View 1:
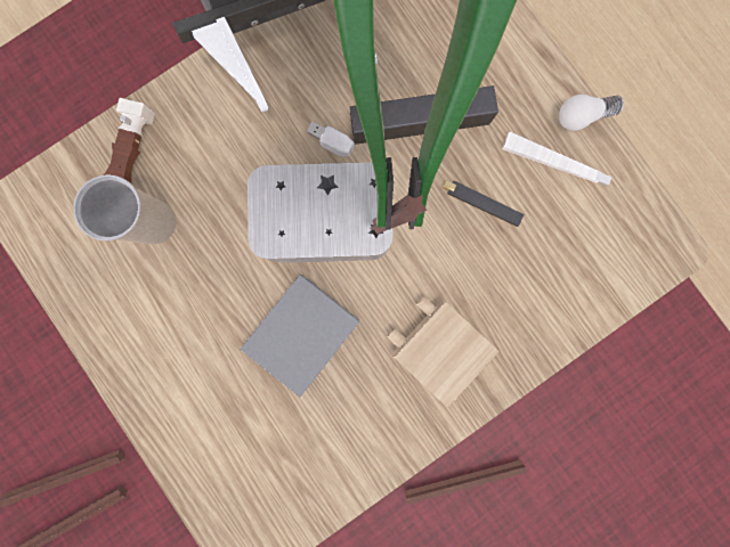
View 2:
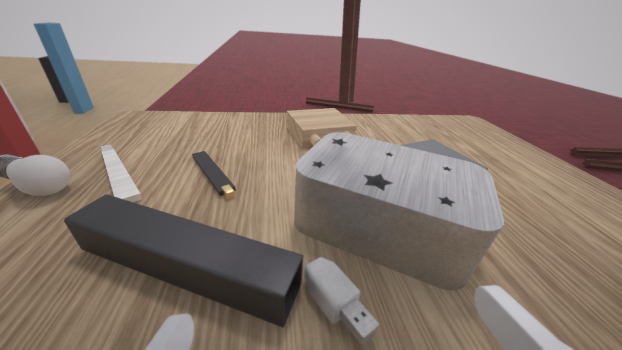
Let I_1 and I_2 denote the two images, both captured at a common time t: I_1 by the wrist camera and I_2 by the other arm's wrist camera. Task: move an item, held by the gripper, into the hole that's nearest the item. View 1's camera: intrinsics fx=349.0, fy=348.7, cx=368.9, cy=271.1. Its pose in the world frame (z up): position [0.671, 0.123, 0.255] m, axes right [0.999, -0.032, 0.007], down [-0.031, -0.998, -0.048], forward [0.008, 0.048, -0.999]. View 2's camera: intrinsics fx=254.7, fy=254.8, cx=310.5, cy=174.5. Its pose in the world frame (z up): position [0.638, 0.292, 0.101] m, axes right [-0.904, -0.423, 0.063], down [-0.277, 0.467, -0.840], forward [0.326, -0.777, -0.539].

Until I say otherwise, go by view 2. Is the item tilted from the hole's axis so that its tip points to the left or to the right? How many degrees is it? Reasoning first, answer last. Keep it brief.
Tip at [345, 101]
30 mm back along its center line: [349, 39]
If it were straight, that would be at [353, 40]
The difference has a component of 4.8 px to the left
At about 2.05 px/mm, that's 4.8 / 2.05 = 2.3 mm
Its back end leans asin(2.3 / 30) = 4° that way, so its tip points to the right
Answer: right, 4°
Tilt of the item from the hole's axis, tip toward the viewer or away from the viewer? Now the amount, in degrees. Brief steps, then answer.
If it were straight, the item would be seen about 74° from end-on
It's seen about 81° from end-on
Its back end leans 81 - 74 = 7° away from the viewer, so its tip points toward the viewer
Answer: toward, 7°
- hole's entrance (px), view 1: [375, 230]
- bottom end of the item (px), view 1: [376, 226]
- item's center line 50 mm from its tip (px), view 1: [393, 217]
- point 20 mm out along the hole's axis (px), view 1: [376, 224]
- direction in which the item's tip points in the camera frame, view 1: [-0.12, -0.05, 0.99]
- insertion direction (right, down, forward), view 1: [-0.01, 0.05, 1.00]
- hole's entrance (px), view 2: [339, 141]
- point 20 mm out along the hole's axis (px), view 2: [343, 108]
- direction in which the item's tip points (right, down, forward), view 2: [-0.01, 0.91, 0.42]
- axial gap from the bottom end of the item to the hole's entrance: 23.4 mm
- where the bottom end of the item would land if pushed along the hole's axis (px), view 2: [340, 141]
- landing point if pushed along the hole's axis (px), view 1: [375, 233]
